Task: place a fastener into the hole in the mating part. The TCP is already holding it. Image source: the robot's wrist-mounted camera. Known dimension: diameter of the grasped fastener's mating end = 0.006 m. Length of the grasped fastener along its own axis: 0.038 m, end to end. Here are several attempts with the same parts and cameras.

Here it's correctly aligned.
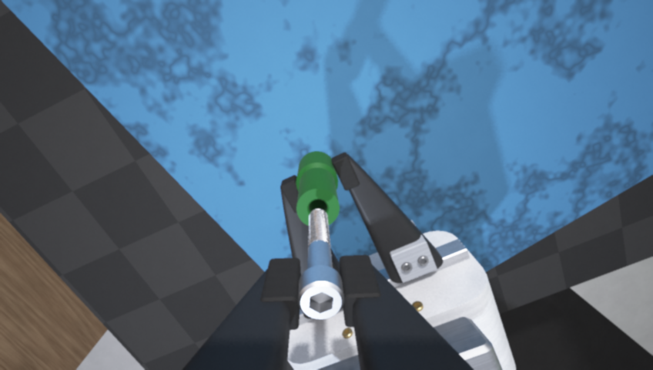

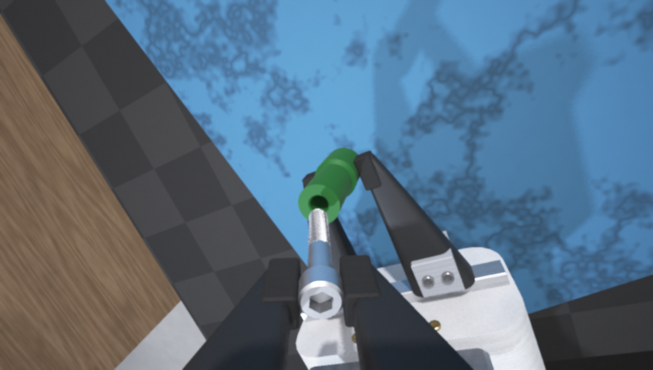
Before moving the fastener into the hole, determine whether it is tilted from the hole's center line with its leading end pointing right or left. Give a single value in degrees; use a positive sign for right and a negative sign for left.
-16
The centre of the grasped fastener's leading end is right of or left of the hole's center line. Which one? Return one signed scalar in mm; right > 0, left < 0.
+1.3
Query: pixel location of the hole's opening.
(318, 204)

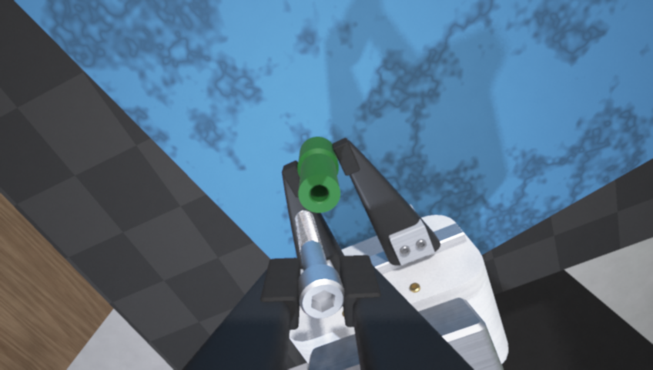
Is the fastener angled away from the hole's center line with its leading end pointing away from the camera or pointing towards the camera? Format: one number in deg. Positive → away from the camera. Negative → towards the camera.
+4
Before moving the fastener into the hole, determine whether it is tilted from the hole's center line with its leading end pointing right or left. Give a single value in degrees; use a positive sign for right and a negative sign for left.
-7
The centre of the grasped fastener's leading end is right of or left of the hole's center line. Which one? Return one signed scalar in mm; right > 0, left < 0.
-4.9
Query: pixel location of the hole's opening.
(319, 194)

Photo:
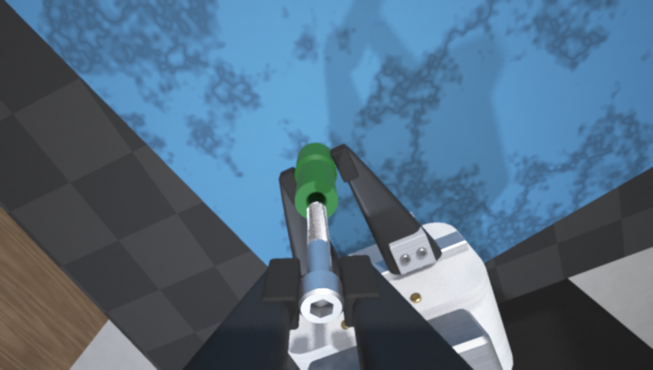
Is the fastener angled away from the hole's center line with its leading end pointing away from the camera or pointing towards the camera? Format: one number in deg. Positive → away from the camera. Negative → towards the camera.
-4
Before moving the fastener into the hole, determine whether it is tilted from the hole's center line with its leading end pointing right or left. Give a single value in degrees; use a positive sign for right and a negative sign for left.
-1
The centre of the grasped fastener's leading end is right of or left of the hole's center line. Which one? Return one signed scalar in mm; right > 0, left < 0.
0.0
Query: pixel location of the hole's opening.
(316, 201)
